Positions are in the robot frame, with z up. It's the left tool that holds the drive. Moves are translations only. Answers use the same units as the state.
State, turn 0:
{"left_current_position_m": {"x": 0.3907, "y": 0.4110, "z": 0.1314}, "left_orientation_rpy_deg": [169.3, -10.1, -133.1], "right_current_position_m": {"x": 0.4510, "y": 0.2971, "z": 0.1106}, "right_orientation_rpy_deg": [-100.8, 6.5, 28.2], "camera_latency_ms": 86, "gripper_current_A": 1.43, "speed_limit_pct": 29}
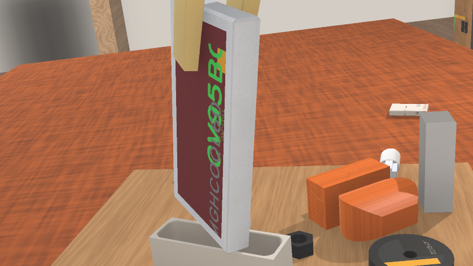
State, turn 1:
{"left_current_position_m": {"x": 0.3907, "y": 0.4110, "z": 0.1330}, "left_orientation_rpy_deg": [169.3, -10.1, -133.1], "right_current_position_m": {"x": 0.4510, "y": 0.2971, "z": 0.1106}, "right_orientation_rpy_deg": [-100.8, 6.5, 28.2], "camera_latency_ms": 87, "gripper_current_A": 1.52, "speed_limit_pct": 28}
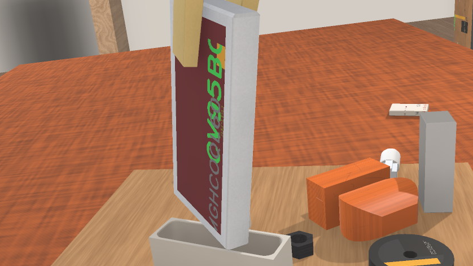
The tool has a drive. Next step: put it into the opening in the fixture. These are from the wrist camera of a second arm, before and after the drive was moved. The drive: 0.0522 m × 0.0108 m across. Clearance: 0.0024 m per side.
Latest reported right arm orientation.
[-100.8, 6.5, 28.2]
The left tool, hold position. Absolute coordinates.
{"x": 0.3907, "y": 0.4110, "z": 0.1330}
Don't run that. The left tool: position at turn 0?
{"x": 0.3907, "y": 0.4110, "z": 0.1314}
